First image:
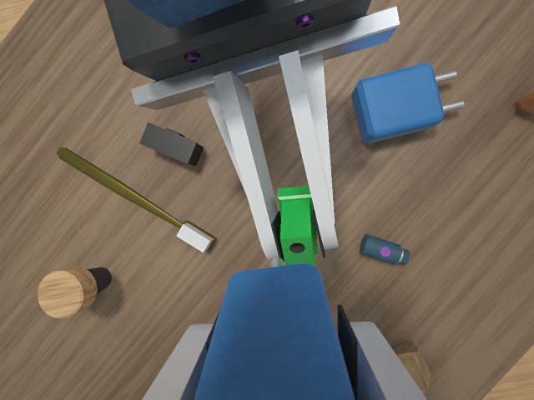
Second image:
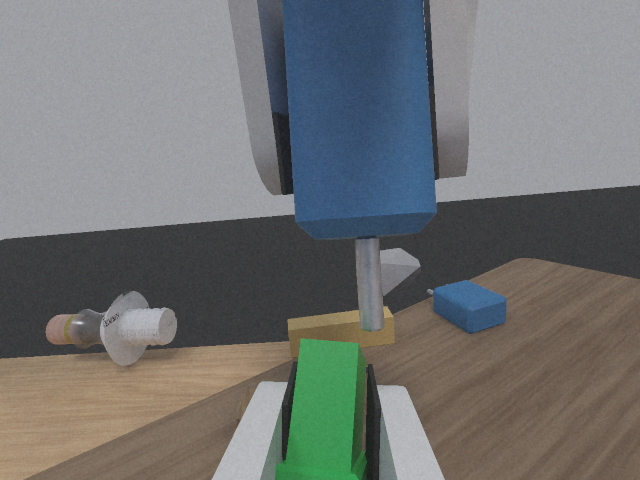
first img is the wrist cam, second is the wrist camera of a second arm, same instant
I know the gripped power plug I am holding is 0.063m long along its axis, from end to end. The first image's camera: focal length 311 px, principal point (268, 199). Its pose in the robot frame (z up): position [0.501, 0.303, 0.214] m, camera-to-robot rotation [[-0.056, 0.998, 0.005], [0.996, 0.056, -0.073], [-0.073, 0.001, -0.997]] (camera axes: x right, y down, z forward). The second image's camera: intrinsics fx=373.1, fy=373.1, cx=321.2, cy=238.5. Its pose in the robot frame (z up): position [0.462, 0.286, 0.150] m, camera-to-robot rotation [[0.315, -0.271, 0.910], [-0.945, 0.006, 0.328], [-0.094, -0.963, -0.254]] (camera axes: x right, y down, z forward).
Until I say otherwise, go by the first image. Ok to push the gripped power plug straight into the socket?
No. Swing the gripped power plug's back end 3° to the left and 24° away from the viewer, pivoting on its tip. Move the gripped power plug 6.0 mm to the right and 2.4 mm toward the viewer. Then slide it straight in.
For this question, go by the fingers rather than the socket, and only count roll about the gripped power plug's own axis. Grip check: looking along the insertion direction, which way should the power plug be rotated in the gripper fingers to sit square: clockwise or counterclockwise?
Clockwise
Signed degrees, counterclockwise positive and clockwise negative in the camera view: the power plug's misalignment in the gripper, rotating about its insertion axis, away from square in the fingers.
7°
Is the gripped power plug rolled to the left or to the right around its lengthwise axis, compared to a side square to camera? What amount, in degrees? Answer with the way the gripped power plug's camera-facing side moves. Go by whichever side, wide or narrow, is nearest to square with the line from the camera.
7° left
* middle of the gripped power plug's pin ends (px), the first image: (281, 289)
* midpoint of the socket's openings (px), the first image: (300, 267)
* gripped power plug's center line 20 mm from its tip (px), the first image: (282, 332)
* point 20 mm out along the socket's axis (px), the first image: (300, 324)
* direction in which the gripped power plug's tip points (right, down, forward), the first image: [0.03, -0.27, 0.96]
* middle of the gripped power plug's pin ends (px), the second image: (373, 318)
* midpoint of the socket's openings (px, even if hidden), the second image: (339, 352)
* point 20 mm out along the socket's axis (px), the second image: (346, 257)
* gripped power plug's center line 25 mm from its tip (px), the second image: (365, 196)
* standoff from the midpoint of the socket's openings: 7.4 mm
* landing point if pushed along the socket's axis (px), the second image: (371, 356)
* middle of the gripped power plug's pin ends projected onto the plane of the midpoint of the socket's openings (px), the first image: (282, 271)
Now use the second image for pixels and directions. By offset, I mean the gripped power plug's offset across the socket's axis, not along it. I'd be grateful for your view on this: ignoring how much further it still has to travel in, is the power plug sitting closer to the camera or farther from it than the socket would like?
farther
